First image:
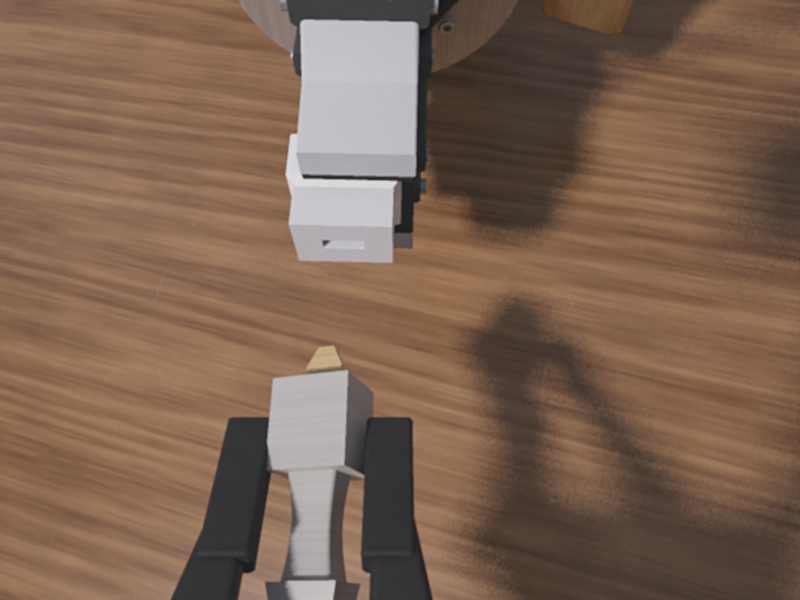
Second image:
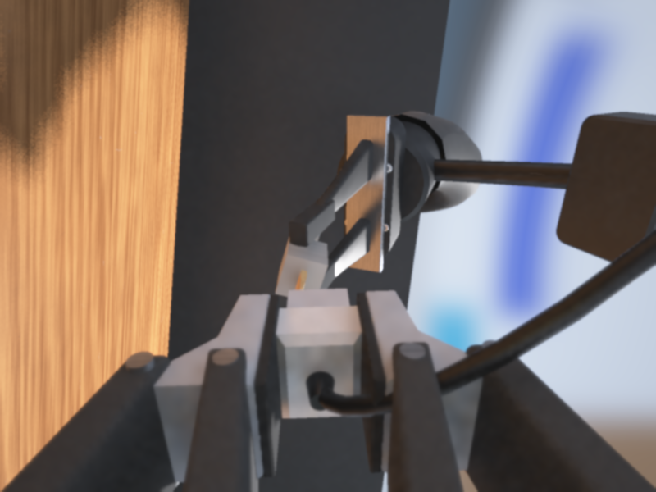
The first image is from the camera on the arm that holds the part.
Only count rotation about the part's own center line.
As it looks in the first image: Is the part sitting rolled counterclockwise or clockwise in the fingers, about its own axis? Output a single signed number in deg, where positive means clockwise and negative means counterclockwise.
-18

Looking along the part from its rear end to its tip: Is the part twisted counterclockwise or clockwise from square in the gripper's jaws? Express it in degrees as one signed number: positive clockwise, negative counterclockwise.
-18

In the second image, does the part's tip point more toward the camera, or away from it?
toward

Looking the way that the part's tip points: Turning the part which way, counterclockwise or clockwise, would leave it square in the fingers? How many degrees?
clockwise, 18°
